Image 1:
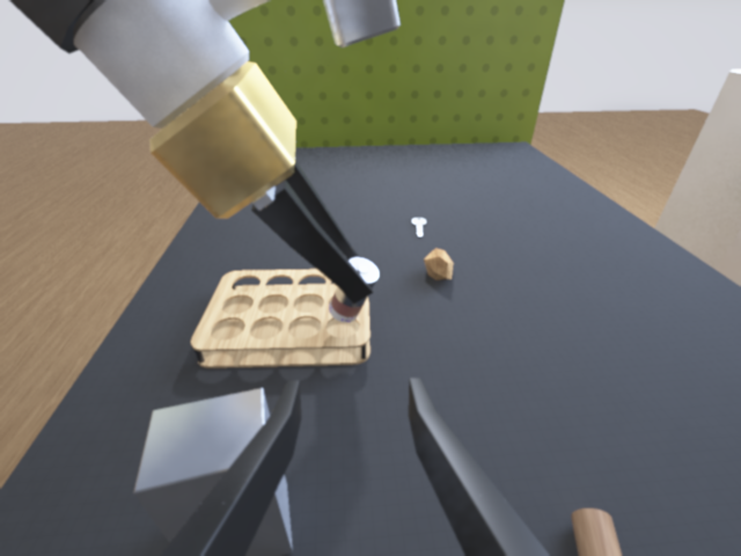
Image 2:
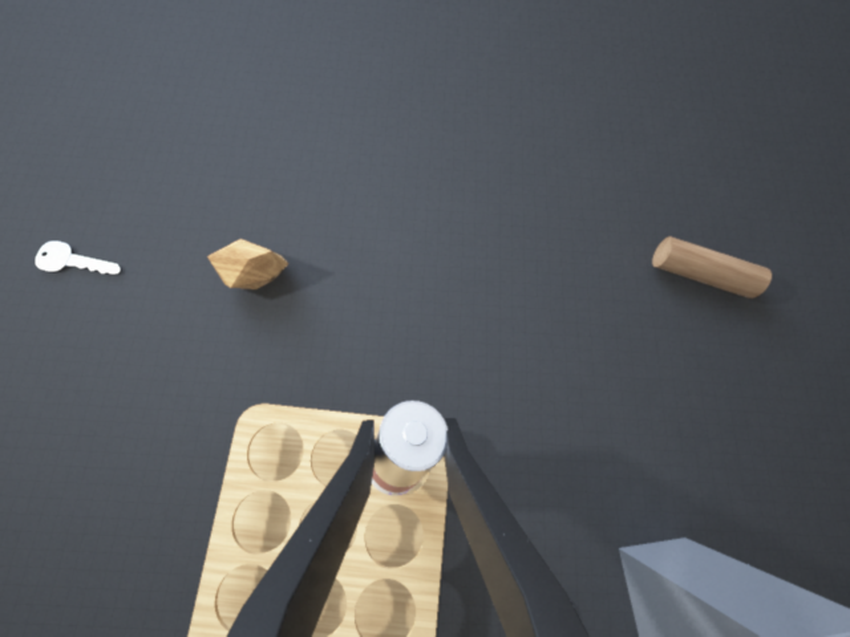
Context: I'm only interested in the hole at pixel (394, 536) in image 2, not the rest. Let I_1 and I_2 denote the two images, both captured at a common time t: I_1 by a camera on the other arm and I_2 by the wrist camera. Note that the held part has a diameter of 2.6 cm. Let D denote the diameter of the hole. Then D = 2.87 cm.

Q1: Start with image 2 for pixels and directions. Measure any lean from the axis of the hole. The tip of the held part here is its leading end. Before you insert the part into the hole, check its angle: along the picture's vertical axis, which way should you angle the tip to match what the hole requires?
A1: Up

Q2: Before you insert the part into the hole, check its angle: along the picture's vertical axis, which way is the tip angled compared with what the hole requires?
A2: Down

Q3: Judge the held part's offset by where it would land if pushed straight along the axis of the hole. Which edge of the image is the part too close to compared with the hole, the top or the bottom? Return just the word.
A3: top

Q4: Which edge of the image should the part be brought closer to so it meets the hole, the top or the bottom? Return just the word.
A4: bottom

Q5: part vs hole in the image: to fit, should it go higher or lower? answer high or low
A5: low

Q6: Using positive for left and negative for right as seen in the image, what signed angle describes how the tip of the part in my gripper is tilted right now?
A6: 11°
